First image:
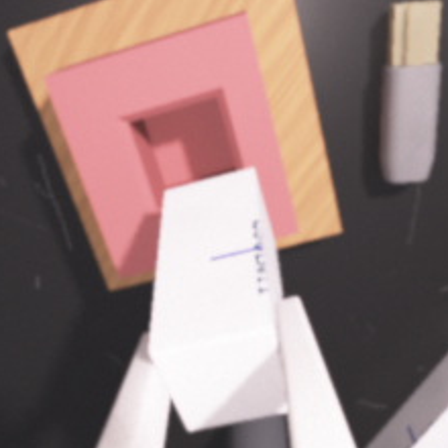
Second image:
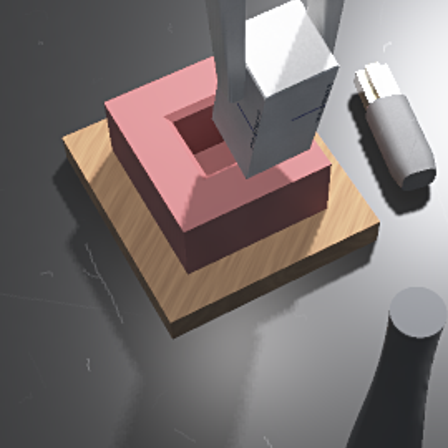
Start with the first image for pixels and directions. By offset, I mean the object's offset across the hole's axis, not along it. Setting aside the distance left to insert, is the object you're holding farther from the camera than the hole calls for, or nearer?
Farther
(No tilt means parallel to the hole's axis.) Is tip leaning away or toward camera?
toward
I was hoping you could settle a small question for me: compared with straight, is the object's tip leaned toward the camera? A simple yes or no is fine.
Yes
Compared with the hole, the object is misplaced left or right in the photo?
Right
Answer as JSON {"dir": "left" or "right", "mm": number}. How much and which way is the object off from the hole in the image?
{"dir": "right", "mm": 11}
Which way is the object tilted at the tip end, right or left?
Left
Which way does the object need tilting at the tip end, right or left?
Right
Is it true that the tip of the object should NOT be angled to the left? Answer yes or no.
yes
